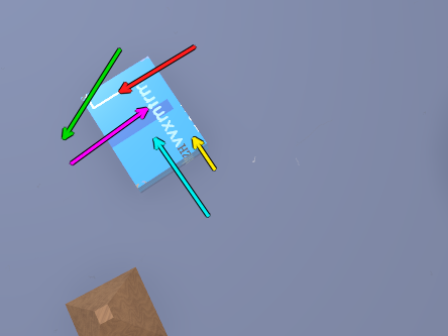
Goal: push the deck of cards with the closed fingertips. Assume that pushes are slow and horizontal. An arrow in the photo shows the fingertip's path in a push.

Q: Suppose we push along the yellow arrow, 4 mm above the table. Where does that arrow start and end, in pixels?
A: From (214, 168) to (194, 138)

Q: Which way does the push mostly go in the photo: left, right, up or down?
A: up

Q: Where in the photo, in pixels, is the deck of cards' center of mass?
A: (144, 123)

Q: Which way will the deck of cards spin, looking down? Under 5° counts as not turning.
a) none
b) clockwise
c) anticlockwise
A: c
